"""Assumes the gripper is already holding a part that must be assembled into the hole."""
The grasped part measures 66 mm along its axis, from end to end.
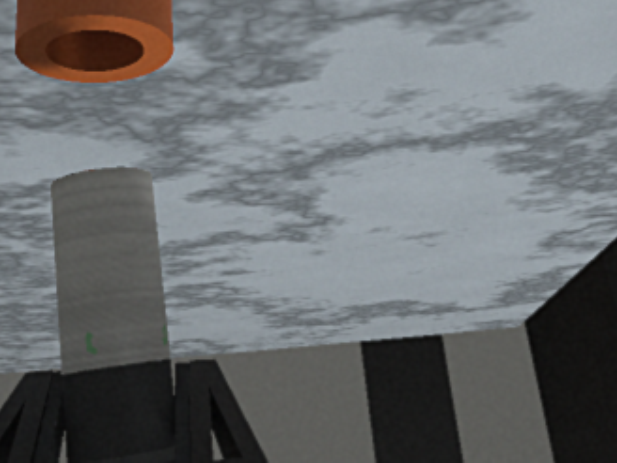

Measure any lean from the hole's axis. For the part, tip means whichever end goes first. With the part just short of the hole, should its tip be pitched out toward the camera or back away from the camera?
Back away from the camera

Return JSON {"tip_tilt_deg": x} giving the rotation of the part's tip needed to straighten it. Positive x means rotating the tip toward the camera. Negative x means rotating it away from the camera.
{"tip_tilt_deg": -4}

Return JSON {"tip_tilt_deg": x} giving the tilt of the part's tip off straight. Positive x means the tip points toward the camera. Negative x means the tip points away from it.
{"tip_tilt_deg": 4}

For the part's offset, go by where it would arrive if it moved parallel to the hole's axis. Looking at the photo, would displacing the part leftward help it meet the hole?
Yes

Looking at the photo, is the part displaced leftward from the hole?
No

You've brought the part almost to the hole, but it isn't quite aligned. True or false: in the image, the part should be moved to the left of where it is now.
True

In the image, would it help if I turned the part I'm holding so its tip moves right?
Yes

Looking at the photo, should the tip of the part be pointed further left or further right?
It should be pointed further right.

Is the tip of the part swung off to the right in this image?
No.
